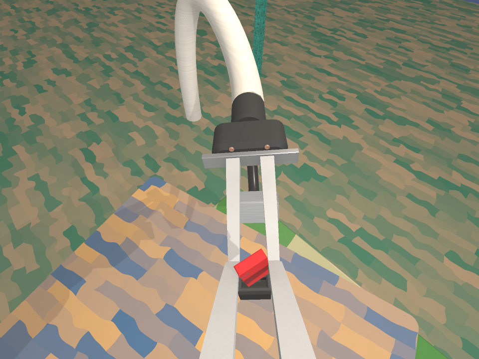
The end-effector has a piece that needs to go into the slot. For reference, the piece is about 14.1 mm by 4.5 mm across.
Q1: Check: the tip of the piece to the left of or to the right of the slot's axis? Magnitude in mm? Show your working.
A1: Tip at [257, 276], slot at [253, 281]
Gap along the axis ≈ 10.8 mm
Pushed straight in, it lands at [257, 281]
Its miss has a component of 4.0 px right
Scale that way ≈ 1.69 px/mm
Offset = 4.0 / 1.69 = 2.4 mm
So: 2.4 mm right
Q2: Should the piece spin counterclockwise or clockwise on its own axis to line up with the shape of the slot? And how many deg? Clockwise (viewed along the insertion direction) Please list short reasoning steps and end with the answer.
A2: Across its tip, its midline runs from [247, 282] to [267, 269]
Matched to the slot, that would run from [245, 276] to [269, 275]
So it's rolled about 30° counterclockwise
So: 30° clockwise
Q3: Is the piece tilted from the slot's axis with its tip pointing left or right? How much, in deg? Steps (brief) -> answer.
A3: Tip at [257, 276]
30 mm back along its center line: [252, 265]
If it were straight, that would be at [255, 256]
The difference has a component of 4.4 px left
At about 2.21 px/mm, that's 4.4 / 2.21 = 2.0 mm
Its back end leans asin(2.0 / 30) = 4° that way, so its tip points right
So: 4° right
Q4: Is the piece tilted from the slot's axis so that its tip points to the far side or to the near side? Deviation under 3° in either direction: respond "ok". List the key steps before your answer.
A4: If it were straight, the piece would be seen about 16° from end-on
It's seen about 9° from end-on
Its back end leans 16 - 9 = 7° to the near side, so its tip points to the far side
So: Far side
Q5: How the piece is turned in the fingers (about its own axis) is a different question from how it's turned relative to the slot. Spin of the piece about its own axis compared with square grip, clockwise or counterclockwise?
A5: Counterclockwise
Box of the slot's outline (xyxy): [241, 276, 266, 286]
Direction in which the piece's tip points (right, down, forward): [0.14, 0.50, 0.85]
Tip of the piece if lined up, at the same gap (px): [253, 276]
